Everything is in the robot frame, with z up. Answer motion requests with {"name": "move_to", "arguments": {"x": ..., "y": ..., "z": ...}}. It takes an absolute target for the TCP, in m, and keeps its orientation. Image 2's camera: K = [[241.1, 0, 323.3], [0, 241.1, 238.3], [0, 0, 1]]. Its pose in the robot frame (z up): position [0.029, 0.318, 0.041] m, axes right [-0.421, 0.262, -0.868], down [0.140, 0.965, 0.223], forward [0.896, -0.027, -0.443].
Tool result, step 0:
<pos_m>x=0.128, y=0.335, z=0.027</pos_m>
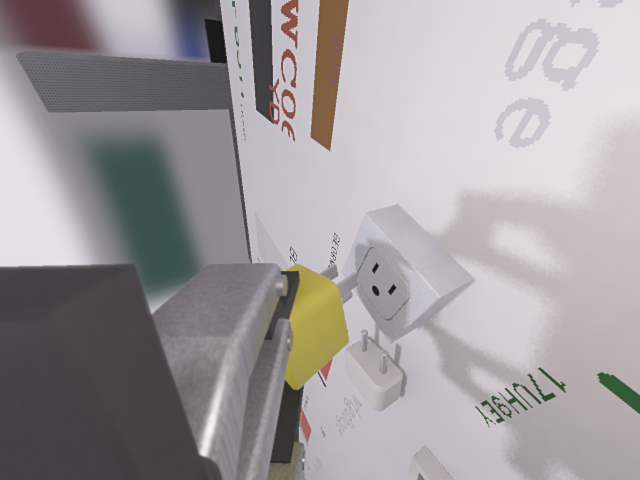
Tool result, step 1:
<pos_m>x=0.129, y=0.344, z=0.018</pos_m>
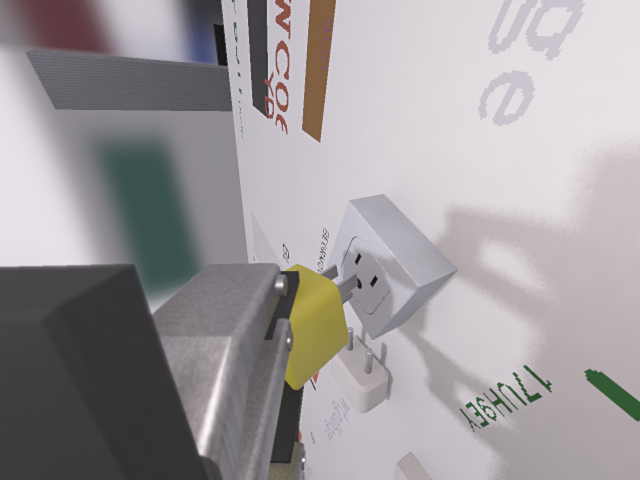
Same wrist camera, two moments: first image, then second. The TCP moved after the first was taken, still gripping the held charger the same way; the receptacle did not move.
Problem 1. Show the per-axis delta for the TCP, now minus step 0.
x=0.001, y=0.009, z=-0.009
